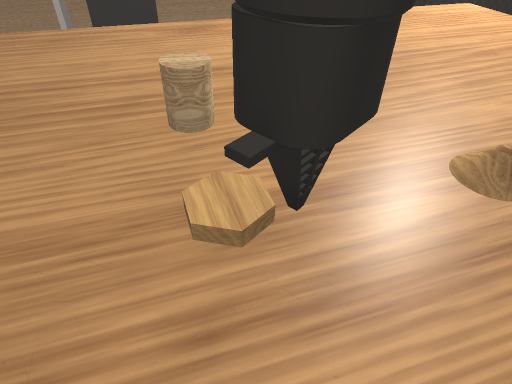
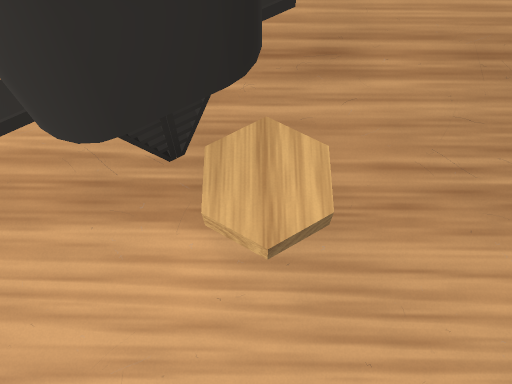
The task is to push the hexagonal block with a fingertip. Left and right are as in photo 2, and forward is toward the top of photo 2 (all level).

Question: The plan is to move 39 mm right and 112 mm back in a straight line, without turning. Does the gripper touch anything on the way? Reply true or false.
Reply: true
